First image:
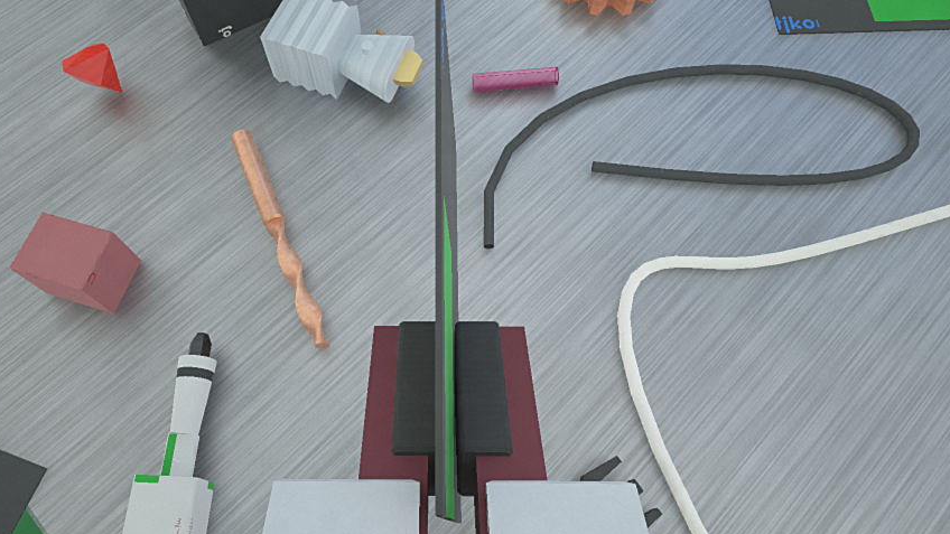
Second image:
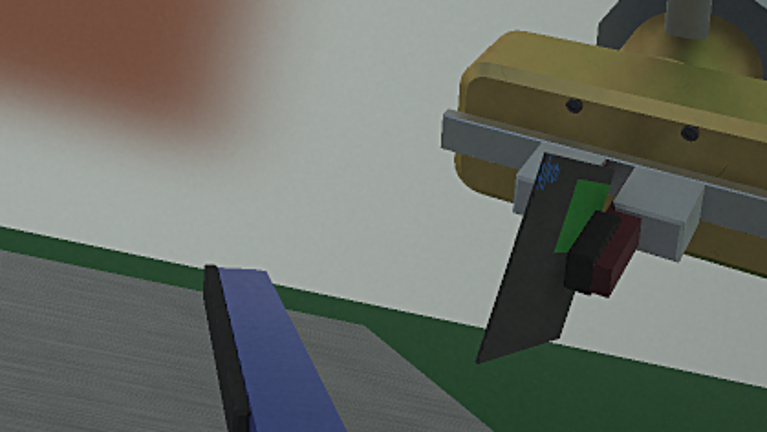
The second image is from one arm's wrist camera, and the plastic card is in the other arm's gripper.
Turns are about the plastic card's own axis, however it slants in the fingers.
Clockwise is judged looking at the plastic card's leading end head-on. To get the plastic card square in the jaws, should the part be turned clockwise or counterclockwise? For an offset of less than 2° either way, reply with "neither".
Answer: counterclockwise
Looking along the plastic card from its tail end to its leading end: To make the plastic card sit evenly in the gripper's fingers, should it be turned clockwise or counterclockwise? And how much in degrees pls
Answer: clockwise, 4°
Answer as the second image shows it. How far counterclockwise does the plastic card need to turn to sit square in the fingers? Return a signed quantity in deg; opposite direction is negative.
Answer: 4
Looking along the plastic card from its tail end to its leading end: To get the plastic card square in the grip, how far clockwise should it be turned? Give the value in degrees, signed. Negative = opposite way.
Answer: 4
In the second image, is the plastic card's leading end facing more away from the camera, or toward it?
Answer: toward
